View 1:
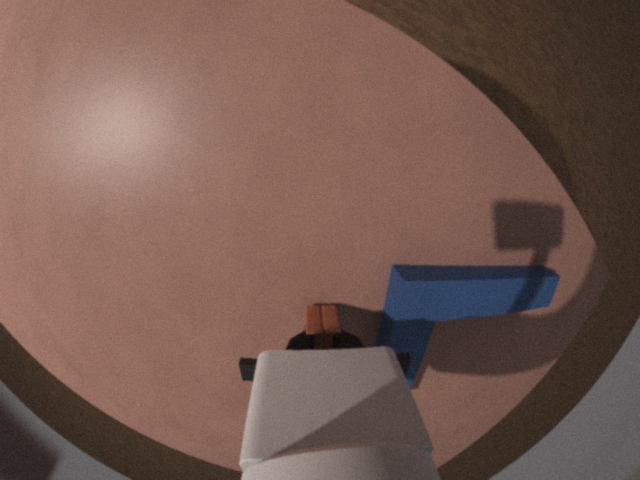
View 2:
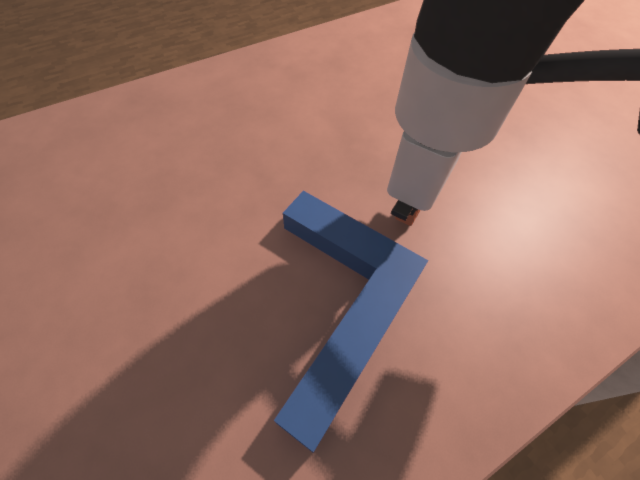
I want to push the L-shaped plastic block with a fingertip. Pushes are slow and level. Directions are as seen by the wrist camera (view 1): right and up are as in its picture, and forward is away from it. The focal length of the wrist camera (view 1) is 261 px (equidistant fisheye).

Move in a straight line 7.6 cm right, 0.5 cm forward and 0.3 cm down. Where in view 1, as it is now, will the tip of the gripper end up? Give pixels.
(426, 313)

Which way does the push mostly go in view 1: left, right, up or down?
right

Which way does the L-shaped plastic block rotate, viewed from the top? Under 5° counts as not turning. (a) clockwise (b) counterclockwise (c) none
c

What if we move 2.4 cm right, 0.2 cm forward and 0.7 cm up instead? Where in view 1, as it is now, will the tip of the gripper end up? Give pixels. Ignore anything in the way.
(356, 304)
